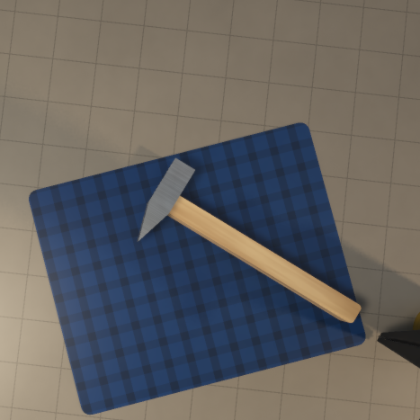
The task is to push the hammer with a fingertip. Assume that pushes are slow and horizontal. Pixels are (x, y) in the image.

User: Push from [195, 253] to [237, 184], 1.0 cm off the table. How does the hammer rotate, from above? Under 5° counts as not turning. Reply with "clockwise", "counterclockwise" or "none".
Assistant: counterclockwise
